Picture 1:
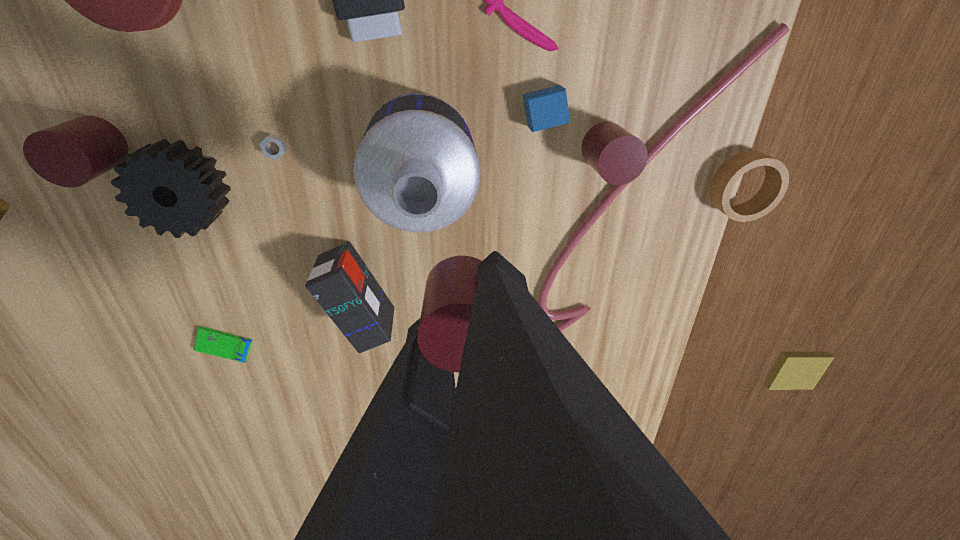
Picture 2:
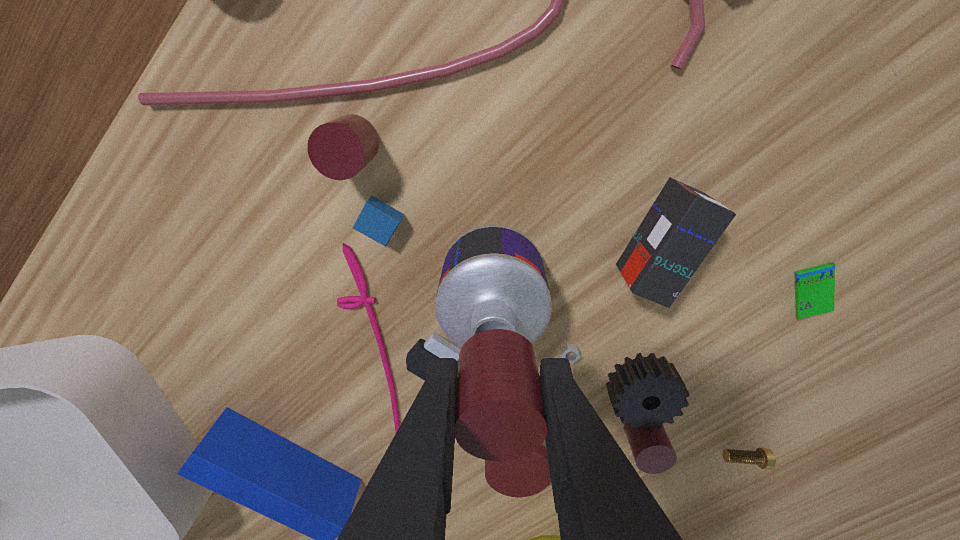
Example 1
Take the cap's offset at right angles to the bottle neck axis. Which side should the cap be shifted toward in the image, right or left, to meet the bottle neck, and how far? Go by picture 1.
Left, 14.2 mm
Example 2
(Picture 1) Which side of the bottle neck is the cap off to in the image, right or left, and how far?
Right, 14.2 mm
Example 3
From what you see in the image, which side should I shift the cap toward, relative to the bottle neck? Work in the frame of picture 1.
The left
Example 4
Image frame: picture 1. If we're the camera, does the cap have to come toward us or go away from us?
toward us
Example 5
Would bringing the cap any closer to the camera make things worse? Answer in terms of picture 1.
No
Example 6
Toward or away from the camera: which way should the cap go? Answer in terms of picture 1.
Toward the camera
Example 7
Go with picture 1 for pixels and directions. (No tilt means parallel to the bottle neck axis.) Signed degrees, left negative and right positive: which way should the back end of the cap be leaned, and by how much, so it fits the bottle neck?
+4°
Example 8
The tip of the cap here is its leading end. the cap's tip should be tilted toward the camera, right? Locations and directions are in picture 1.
yes
